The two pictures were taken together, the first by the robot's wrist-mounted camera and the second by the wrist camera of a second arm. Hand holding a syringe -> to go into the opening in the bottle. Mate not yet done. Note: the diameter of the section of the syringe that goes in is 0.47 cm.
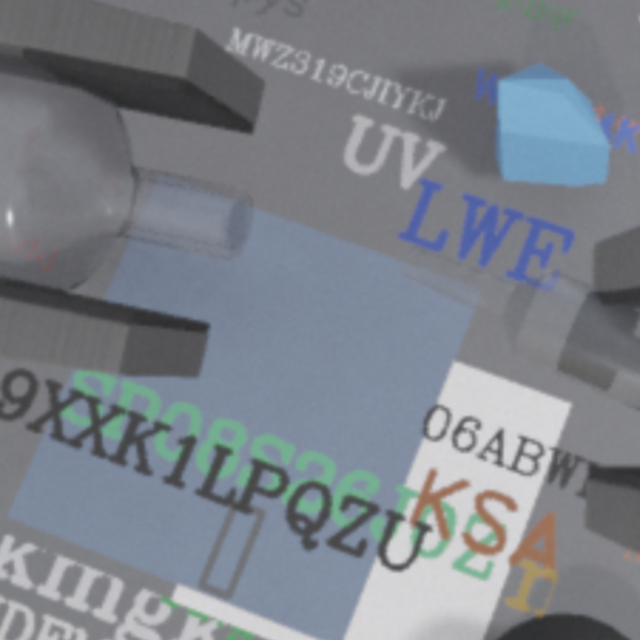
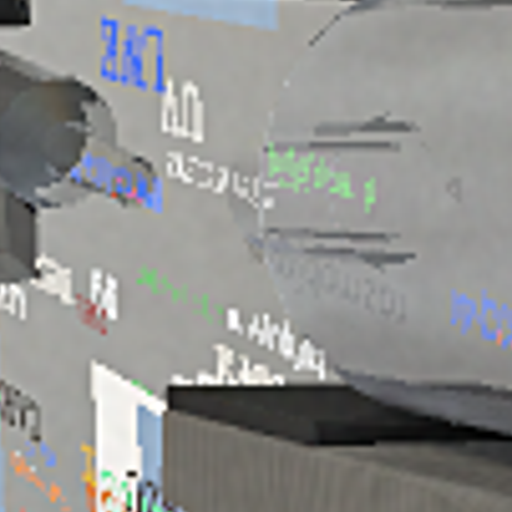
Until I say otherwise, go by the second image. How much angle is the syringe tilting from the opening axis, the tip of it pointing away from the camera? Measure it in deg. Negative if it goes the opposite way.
1

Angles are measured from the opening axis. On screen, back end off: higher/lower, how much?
Higher, 11°

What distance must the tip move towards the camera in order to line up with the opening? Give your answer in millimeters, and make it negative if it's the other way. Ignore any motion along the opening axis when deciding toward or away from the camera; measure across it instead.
-1.5

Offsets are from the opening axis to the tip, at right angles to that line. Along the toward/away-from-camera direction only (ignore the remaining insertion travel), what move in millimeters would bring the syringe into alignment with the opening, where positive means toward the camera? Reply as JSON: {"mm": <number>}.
{"mm": -1.5}
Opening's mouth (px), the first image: (239, 224)
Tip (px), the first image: (409, 260)
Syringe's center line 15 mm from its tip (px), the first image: (529, 311)
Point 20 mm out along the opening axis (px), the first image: (404, 258)
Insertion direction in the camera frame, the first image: [-0.97, -0.21, 0.09]
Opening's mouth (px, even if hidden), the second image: (283, 189)
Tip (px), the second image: (133, 182)
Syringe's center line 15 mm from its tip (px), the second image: (58, 144)
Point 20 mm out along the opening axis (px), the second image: (157, 185)
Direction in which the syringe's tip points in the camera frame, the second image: [0.40, 0.18, -0.90]
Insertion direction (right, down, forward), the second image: [0.40, -0.01, -0.92]
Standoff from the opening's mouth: 21.0 mm
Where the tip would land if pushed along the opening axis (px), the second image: (263, 185)
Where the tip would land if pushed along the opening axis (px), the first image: (234, 224)
